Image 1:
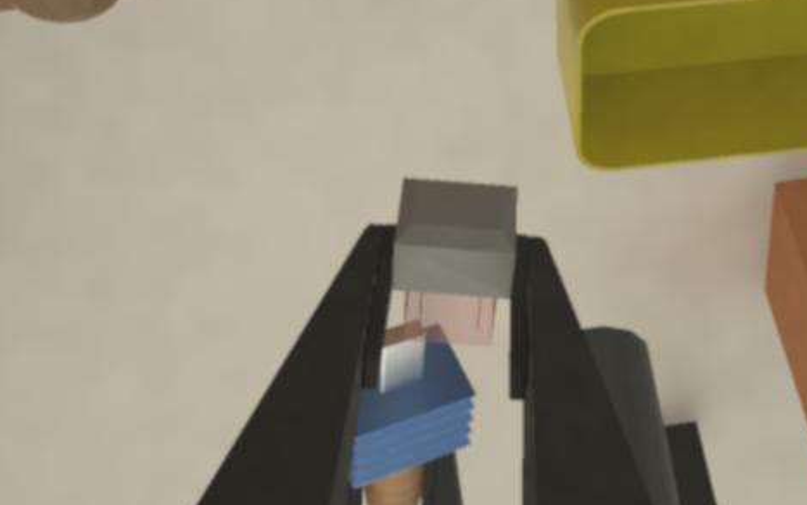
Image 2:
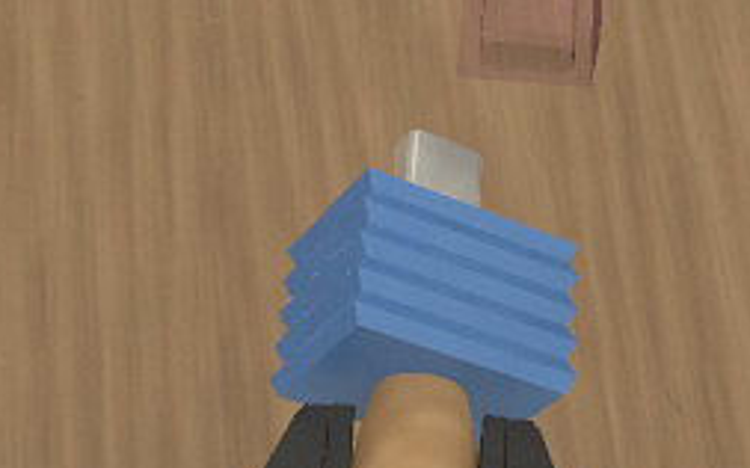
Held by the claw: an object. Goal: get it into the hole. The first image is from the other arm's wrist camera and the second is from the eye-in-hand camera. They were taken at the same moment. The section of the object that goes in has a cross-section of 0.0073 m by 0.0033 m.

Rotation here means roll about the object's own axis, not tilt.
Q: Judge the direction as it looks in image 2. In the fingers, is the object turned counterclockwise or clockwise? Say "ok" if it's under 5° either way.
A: clockwise

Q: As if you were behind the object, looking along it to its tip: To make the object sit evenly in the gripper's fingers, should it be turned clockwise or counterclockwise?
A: counterclockwise

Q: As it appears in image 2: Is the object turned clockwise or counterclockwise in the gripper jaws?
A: clockwise
